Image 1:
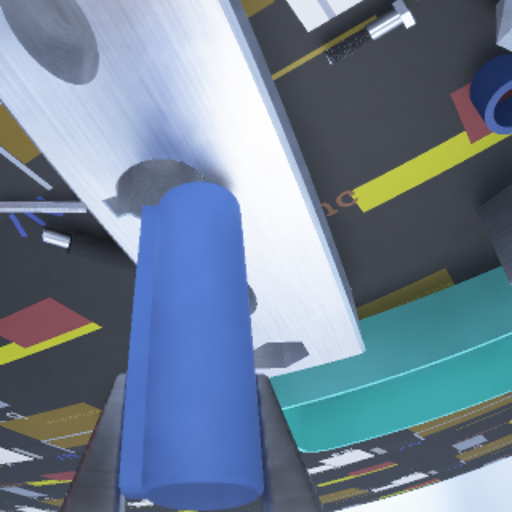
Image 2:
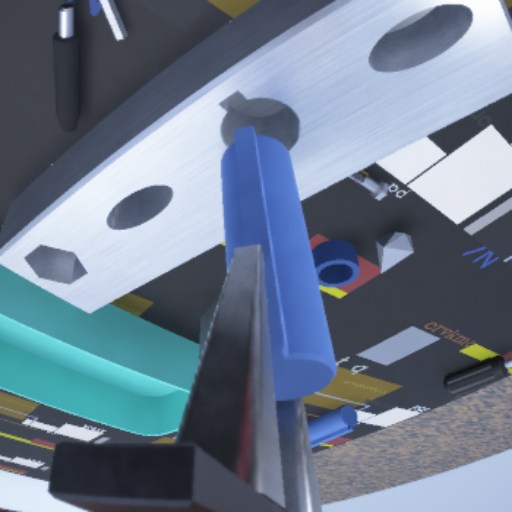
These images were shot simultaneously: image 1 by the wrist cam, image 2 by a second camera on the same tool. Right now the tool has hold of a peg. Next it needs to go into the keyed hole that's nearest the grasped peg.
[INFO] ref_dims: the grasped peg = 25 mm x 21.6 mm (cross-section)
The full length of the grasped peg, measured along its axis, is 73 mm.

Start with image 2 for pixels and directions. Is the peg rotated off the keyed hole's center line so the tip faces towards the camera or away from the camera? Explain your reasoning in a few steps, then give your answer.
Tip at [255, 162]
50 mm back along its center line: [274, 294]
If it were straight, that would be at [259, 302]
The difference has a component of 6.4 px towards the camera
At about 2.24 px/mm, that's 6.4 / 2.24 = 2.9 mm
Its back end leans asin(2.9 / 50) = 3° that way, so its tip points away from the camera
Final answer: away

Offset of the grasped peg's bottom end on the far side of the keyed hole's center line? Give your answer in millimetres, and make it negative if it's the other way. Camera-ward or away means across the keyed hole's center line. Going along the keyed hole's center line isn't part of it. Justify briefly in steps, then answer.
Image 2: tip at [255, 162], keyed hole at [260, 130]
Image 1: tip at [198, 210], keyed hole at [161, 193]
Let g be the gap along the axis, d the offset away from image 2's camera, and s the offset to the right in image 2
s ≈ -1.8 mm
In image 2 it looks 9.7 mm out along the axis: 0.62 g + 0.79 d + 0.01 s = 9.7
In image 1 it looks 9.5 mm across the axis (right is positive): 0.98 d + 0.19 s = 9.5
Solving: g = 2.9 mm, d = 10.0 mm
Final answer: 10.0

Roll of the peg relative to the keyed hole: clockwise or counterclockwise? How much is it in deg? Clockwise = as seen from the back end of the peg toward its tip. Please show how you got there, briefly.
Across its tip, its midline runs from [225, 170] to [286, 154]
Matched to the keyed hole, that would run from [231, 178] to [281, 145]
So it's rolled about 23° clockwise
Final answer: clockwise, 23°
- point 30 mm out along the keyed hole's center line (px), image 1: [162, 292]
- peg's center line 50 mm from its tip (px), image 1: [200, 386]
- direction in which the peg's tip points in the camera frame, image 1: [0.00, -0.60, 0.80]
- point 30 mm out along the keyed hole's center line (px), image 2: [263, 204]
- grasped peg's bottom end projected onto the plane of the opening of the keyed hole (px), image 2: [255, 156]
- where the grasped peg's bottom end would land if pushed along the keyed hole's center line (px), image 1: [198, 202]
